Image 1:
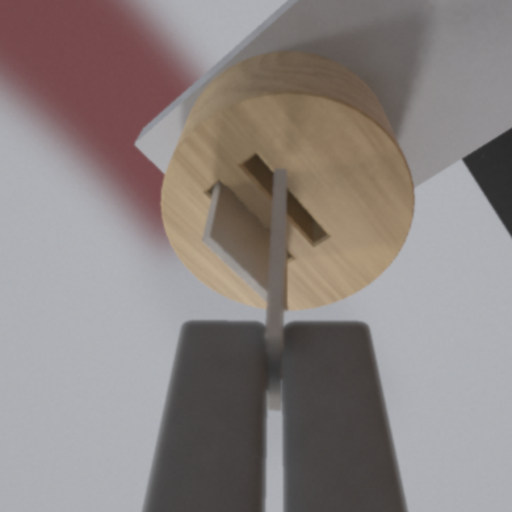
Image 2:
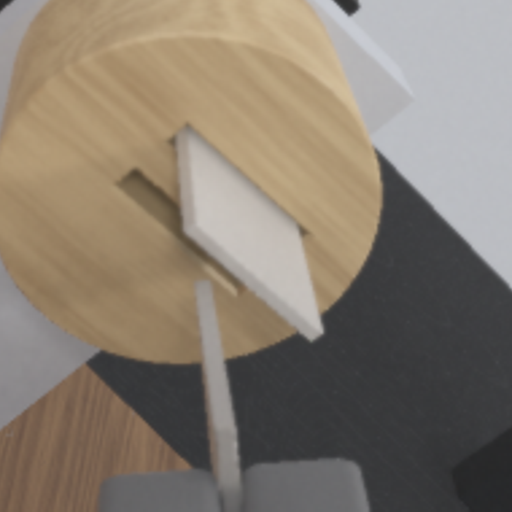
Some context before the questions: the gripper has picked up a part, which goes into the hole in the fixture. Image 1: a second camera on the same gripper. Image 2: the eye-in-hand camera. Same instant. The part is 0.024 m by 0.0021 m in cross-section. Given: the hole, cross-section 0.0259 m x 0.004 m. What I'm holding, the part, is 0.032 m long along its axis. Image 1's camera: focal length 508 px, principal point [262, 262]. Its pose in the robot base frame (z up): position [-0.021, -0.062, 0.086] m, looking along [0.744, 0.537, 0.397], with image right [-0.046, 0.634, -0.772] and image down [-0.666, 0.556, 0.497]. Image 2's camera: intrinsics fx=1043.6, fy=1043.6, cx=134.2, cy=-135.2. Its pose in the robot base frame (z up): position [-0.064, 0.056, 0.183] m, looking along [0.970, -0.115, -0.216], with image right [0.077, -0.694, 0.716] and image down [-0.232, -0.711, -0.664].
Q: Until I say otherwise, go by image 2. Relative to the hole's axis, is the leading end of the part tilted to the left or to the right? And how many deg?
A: 1 degree left
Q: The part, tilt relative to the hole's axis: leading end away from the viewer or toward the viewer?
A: Away
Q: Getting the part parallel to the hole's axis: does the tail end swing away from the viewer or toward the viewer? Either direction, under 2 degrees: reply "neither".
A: Away
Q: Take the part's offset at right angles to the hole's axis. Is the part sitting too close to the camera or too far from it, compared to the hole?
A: Too far
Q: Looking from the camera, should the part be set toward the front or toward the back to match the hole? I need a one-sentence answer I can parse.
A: It should be set toward the front.
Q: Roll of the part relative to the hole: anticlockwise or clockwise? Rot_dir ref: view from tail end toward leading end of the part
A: Clockwise
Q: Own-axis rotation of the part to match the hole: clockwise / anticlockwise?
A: Anticlockwise
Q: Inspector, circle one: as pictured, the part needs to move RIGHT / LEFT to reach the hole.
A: Left
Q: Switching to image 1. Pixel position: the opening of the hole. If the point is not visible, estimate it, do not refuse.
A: [286, 202]
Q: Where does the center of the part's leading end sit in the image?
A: [280, 218]
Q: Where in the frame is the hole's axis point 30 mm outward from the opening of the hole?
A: [288, 287]
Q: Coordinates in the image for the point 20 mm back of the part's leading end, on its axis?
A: [276, 308]
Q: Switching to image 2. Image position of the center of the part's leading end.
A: [210, 368]
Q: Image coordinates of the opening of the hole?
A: [187, 232]
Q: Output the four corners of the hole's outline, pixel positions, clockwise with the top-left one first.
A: [115, 187], [135, 170], [257, 276], [237, 292]
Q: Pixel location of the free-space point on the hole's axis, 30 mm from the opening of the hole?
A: [201, 397]
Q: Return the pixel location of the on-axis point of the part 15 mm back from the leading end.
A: [220, 437]
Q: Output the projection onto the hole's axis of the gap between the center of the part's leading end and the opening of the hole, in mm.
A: 18
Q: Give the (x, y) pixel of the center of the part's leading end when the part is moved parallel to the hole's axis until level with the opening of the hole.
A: [200, 271]
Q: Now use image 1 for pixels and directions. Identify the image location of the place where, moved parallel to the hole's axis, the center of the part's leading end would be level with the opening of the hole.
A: [280, 173]
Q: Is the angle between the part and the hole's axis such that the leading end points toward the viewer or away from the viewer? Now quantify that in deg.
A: 15 degrees toward
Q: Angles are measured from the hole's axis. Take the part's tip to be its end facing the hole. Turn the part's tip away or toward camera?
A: away
